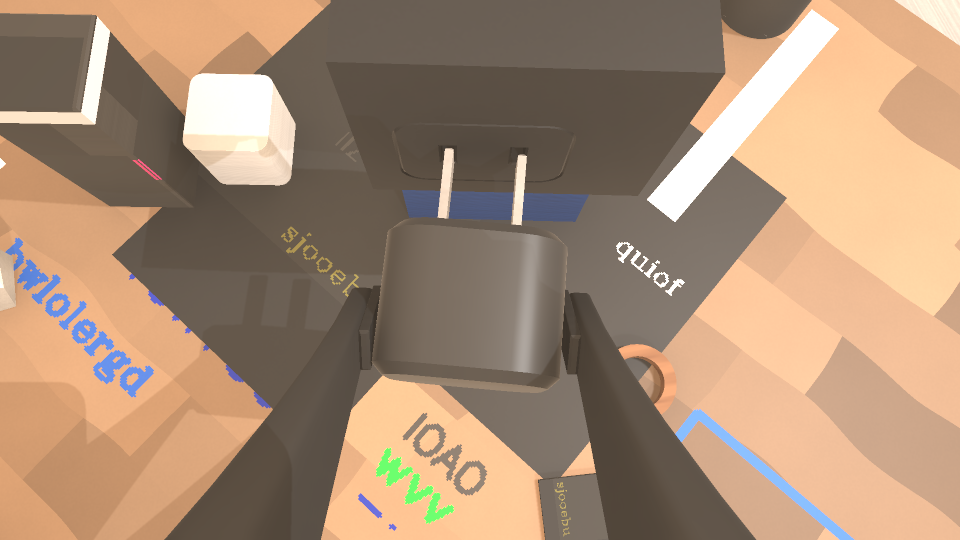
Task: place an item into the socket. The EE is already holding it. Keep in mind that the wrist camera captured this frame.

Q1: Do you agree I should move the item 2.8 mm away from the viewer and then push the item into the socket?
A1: No. Swing the item's rear end 4° to the right, pivoting on its tip. Then make that move, and slide it straight in.

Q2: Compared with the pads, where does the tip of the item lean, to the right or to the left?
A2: right

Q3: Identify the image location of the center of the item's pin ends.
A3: (485, 157)

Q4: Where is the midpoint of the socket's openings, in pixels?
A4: (482, 155)

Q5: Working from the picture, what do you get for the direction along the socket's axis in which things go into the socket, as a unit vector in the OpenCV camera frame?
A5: [0.02, -0.97, 0.24]

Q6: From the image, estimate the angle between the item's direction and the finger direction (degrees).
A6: 54°

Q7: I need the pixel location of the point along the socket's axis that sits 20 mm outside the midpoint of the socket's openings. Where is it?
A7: (480, 261)

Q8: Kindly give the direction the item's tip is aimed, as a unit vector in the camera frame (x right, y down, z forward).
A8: [0.09, -0.97, 0.22]

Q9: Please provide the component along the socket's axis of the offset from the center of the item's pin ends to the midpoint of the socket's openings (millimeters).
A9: 1.5 mm

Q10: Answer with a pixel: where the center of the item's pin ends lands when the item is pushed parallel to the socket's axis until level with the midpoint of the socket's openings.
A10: (485, 149)
